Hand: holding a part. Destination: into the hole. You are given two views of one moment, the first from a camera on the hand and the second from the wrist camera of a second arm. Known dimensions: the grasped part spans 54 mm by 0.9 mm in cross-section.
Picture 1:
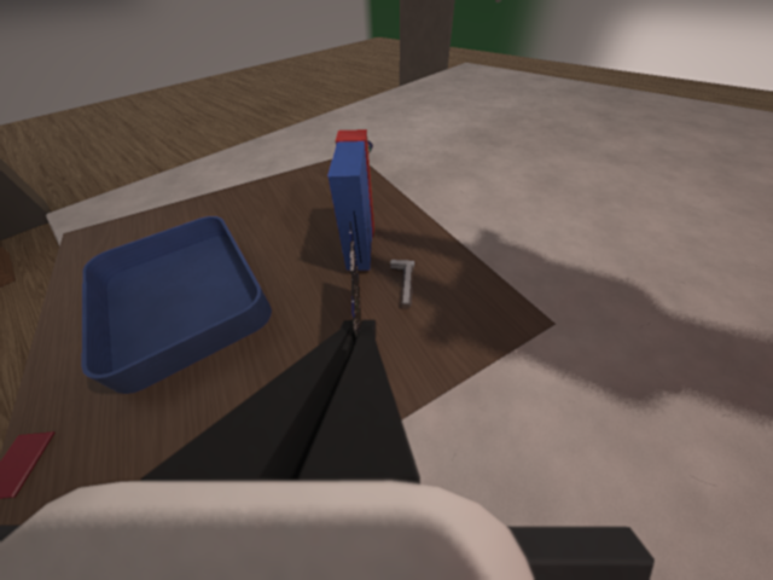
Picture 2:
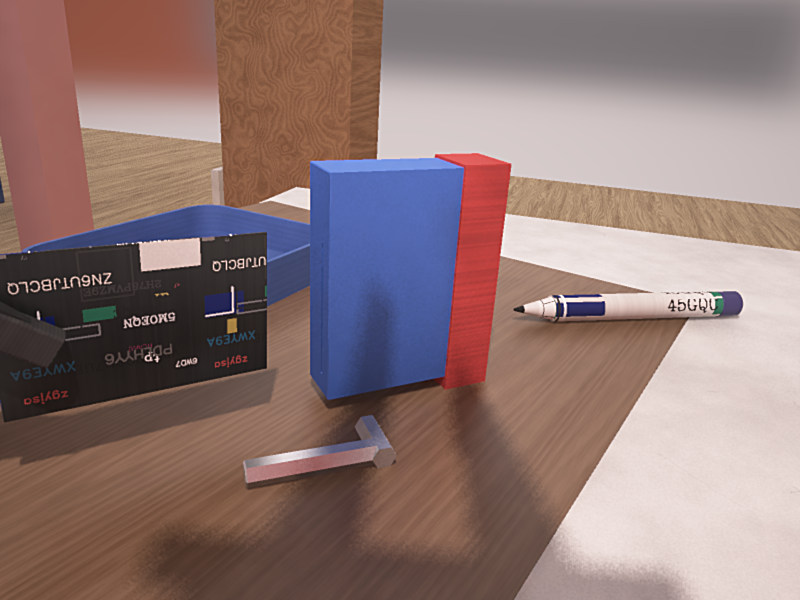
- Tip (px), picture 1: (354, 251)
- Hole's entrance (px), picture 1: (357, 239)
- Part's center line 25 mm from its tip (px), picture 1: (355, 274)
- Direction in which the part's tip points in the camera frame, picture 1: [-0.10, -0.73, 0.67]
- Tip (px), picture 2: (266, 302)
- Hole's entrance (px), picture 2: (321, 310)
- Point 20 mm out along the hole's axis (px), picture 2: (271, 317)
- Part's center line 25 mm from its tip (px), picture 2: (198, 313)
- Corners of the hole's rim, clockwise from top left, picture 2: (321, 245), (323, 246), (322, 371), (320, 370)
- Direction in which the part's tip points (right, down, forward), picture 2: [0.84, -0.14, 0.53]
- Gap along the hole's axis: 21.4 mm
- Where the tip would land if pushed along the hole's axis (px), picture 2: (321, 295)
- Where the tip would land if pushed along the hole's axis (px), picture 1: (356, 233)

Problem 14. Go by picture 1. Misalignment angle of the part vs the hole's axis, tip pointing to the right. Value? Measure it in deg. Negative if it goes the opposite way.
-6

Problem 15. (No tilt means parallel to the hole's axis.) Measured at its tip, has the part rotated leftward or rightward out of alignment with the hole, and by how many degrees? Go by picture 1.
Leftward, 6°

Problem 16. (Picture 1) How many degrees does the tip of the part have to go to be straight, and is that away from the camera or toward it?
3°, toward the camera

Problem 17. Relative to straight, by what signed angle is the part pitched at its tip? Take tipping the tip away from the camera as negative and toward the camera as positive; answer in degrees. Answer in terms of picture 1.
-3°

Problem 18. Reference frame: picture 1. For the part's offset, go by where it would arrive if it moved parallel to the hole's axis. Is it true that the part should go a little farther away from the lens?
Yes

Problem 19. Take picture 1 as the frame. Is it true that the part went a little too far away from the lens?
No
